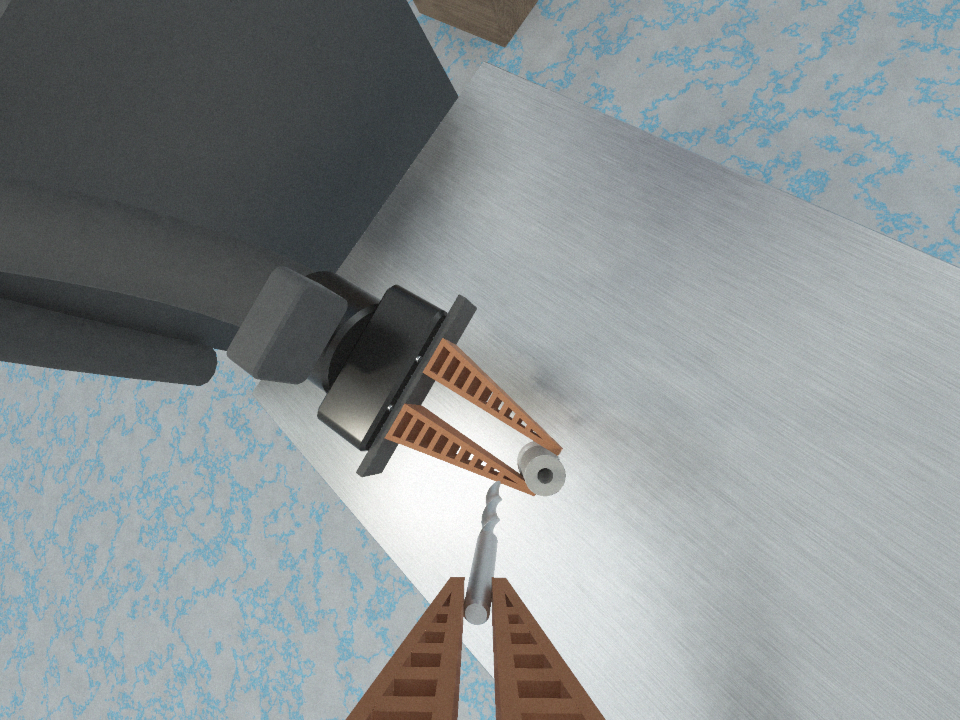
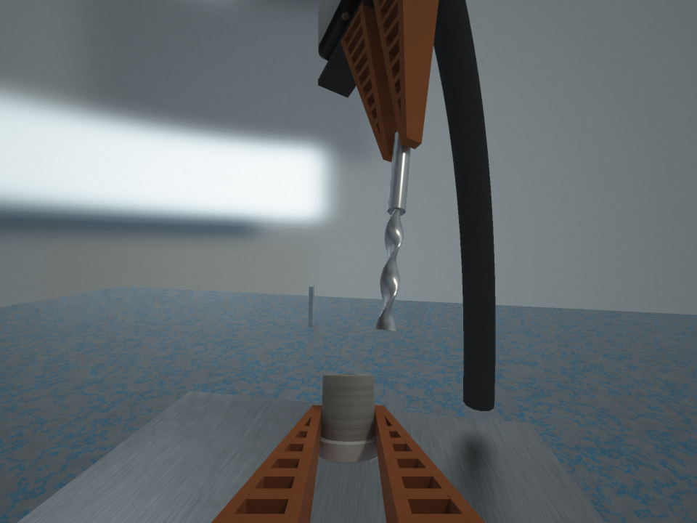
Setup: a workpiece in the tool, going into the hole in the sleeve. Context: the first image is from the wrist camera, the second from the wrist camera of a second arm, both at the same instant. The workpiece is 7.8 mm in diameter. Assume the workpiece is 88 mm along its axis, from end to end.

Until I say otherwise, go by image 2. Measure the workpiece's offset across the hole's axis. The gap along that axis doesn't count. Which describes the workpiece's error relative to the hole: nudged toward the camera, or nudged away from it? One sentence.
It's nudged toward the camera.
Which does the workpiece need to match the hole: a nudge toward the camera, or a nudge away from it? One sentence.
It needs a nudge away from the camera.
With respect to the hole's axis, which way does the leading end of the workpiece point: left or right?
left
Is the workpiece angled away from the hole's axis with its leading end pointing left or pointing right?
left
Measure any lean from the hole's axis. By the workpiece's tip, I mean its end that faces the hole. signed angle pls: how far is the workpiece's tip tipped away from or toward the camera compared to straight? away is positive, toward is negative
+2°
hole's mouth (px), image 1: [545, 475]
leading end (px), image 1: [495, 487]
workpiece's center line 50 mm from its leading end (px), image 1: [487, 541]
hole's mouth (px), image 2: [348, 374]
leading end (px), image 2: [385, 330]
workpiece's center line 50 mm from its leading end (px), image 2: [396, 210]
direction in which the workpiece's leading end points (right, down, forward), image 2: [-0.12, 0.95, -0.29]
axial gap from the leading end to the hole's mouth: 16 mm
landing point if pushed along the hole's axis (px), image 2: [387, 376]
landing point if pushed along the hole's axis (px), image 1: [494, 477]
